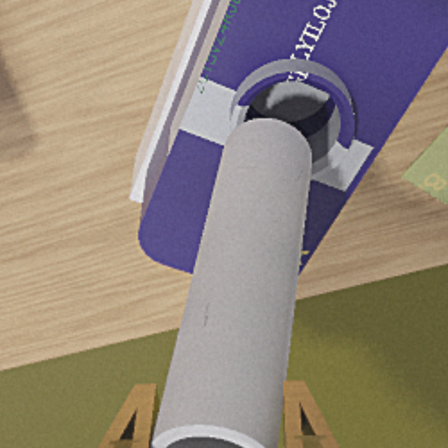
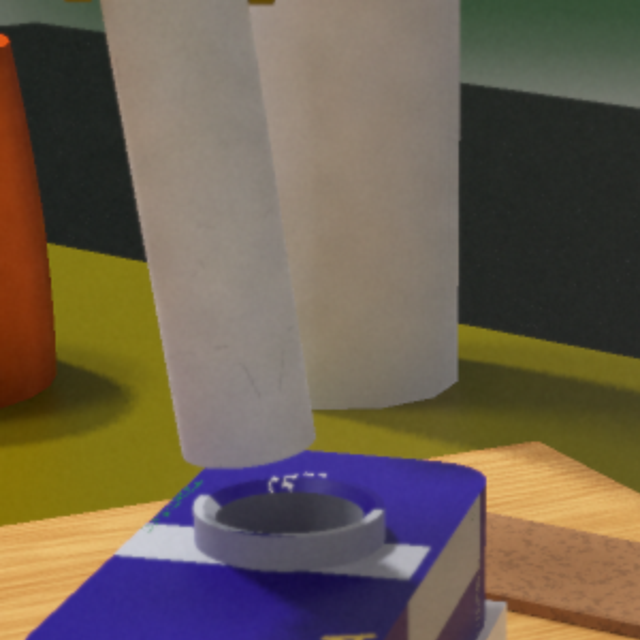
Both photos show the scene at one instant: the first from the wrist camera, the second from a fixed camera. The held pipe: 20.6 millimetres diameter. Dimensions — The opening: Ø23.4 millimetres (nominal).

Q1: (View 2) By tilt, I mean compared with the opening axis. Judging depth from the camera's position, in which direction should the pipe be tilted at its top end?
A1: Away from the camera's position
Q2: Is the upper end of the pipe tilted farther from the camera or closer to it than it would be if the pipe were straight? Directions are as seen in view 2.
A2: closer
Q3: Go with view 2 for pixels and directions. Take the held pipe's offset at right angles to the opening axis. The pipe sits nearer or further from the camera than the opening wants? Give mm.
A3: Nearer, 1 mm.
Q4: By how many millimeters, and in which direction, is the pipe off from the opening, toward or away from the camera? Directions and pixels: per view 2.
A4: 1 mm toward the camera
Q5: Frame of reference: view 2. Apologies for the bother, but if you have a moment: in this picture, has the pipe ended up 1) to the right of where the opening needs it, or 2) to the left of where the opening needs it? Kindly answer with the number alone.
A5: 2
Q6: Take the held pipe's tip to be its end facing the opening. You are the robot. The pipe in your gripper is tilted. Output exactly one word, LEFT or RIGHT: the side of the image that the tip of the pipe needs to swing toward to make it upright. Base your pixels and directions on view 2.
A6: LEFT
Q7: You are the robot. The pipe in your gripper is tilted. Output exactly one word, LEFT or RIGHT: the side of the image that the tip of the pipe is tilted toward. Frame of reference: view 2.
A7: RIGHT
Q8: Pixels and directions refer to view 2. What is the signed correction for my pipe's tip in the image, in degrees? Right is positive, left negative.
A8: -7°
